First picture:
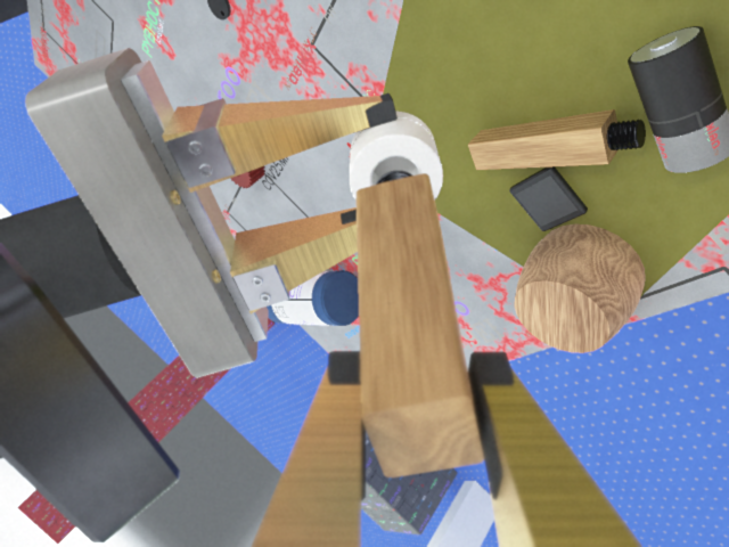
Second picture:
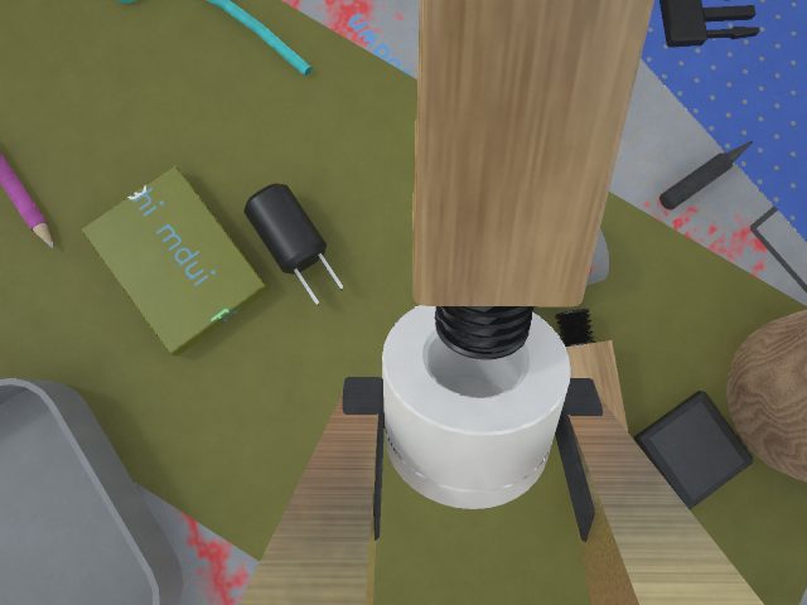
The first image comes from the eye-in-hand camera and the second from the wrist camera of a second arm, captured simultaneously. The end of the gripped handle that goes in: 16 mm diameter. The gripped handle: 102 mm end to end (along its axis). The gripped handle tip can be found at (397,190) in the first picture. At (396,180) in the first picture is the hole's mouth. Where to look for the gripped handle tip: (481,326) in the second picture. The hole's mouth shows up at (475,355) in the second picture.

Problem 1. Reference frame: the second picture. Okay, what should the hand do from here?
It's lined up and straight, so guide it straight in.
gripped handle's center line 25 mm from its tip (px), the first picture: (401,228)
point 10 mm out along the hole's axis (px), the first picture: (397,193)
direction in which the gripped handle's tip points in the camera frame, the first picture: [0.00, -0.58, 0.81]
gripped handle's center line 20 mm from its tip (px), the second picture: (493,228)
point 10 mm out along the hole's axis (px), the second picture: (480,314)
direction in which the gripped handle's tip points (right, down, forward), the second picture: [0.00, 0.73, 0.68]
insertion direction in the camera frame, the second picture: [0.00, 0.73, 0.68]
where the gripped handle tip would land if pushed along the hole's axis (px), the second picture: (477,355)
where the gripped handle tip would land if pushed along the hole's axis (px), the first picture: (396,181)

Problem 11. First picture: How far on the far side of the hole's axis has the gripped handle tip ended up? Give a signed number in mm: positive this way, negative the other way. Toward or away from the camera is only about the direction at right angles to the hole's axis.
0
